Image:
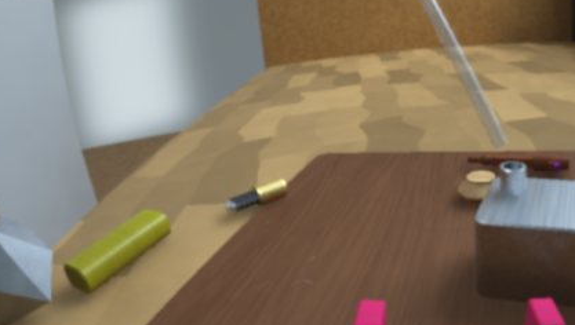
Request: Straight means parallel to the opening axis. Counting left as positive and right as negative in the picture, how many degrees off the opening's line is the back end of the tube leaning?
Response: 26°
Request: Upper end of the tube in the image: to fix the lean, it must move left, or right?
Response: right
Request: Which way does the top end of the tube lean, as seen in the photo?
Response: Left
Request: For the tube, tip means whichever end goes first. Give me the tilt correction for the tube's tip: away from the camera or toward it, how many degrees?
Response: Away from the camera, 20°
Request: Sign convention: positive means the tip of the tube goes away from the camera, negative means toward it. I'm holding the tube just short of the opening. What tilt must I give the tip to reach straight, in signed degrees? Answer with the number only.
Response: 20
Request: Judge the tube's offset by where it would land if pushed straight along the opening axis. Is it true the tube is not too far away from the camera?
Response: Yes
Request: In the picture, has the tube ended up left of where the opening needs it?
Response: Yes
